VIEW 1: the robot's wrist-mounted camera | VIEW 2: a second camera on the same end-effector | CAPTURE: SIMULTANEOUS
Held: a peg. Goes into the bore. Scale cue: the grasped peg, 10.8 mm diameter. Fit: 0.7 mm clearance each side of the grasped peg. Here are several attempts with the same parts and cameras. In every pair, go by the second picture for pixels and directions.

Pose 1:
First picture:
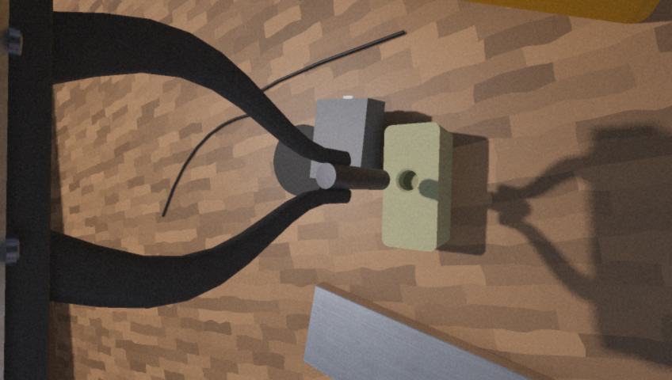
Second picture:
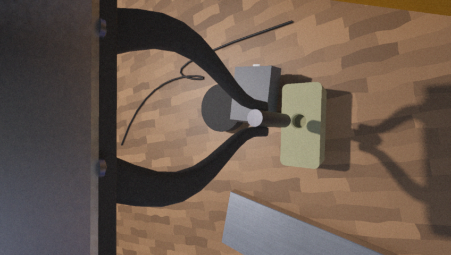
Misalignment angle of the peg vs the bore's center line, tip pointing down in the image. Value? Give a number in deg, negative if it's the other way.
1
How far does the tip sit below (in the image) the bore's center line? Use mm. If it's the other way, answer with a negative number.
0

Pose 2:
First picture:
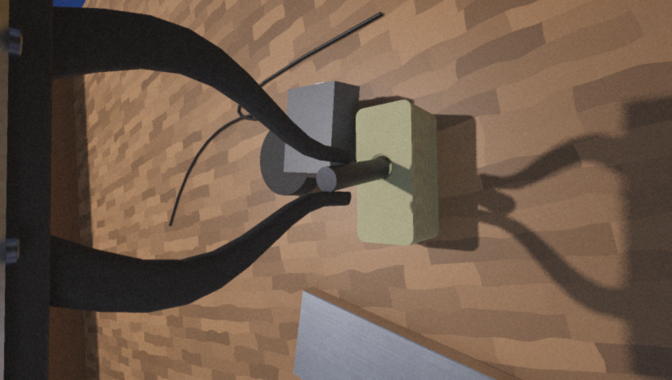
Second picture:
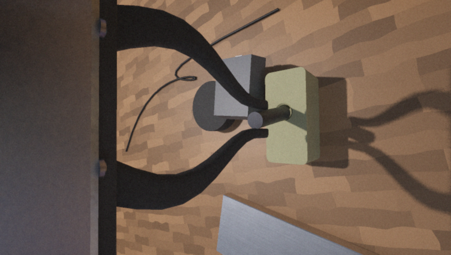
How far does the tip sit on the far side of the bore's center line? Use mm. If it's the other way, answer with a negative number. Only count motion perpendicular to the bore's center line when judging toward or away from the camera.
-2

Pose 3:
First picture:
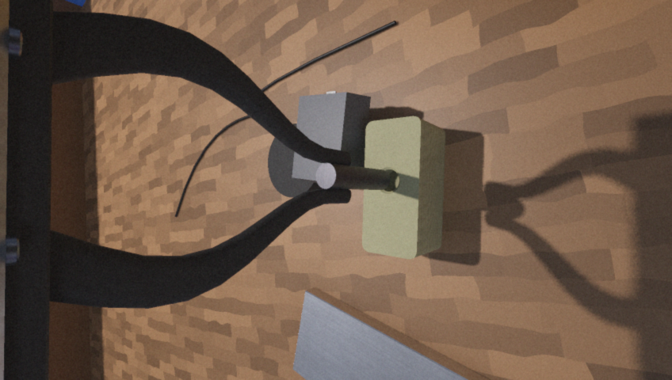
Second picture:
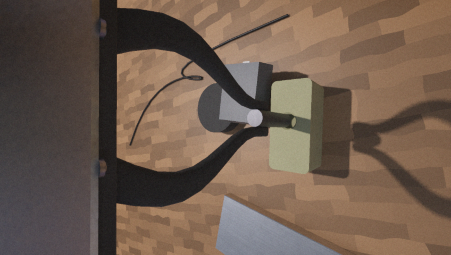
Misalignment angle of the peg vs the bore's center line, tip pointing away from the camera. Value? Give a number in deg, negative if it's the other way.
0
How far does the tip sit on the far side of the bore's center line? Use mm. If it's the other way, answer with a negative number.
0

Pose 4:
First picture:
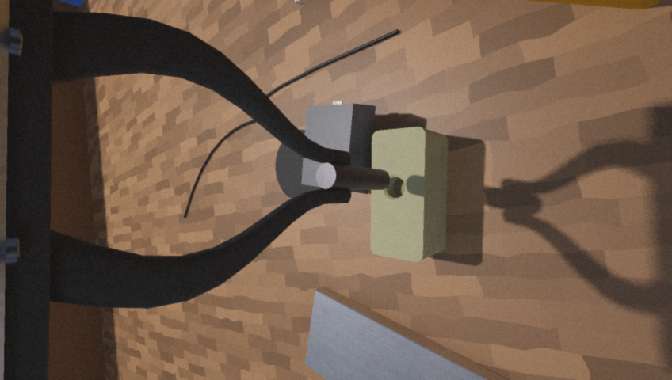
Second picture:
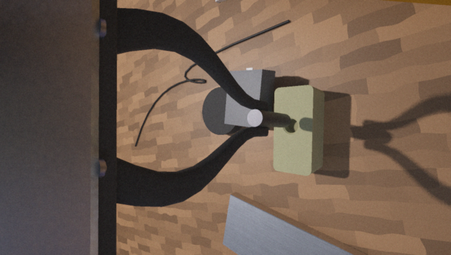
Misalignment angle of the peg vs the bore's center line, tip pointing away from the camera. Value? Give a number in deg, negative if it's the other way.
0
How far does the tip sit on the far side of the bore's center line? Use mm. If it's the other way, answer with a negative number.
-2

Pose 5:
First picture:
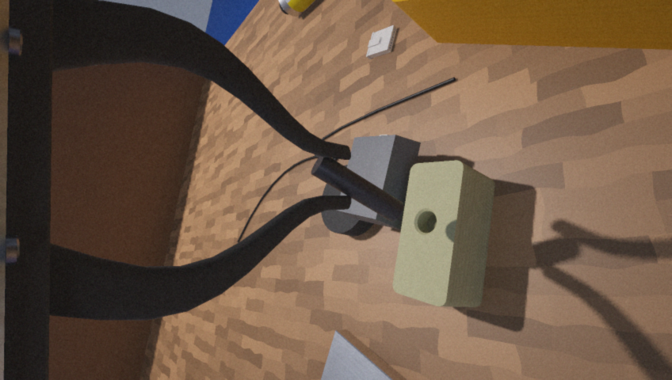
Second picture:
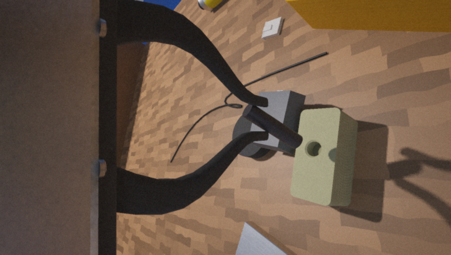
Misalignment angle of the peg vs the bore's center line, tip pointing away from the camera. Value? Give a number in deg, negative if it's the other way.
-20
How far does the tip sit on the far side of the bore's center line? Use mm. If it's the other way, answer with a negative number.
-2
